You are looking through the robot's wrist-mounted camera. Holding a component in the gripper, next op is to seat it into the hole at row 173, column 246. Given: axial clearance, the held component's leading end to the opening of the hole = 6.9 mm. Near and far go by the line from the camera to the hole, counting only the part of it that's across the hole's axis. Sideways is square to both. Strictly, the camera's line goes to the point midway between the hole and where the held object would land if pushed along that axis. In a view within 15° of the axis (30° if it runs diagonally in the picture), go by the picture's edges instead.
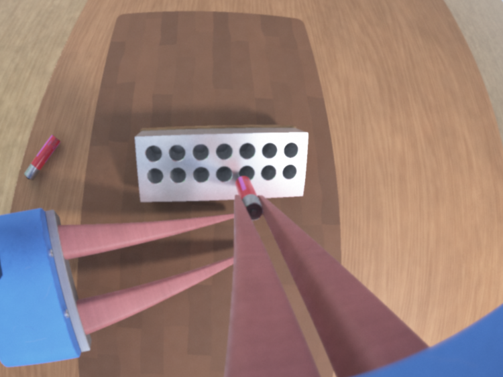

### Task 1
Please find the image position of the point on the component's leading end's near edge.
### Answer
[239, 177]

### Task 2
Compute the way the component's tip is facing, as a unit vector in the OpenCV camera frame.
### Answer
[0.06, -0.27, 0.96]

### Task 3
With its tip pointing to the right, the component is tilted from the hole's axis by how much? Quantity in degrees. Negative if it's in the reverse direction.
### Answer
3

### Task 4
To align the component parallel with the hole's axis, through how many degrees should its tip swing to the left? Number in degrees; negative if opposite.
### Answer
3

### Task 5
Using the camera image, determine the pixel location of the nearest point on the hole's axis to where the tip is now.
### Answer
[248, 176]

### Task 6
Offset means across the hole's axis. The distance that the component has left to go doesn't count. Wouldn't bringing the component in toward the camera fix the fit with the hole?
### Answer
Yes

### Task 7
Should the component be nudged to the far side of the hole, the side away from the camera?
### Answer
No

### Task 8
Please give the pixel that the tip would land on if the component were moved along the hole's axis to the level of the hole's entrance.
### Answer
[241, 180]

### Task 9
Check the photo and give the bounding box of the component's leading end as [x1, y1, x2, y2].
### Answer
[235, 176, 250, 190]

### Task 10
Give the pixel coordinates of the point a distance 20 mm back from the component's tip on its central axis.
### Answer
[247, 194]

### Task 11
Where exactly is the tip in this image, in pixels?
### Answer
[243, 183]
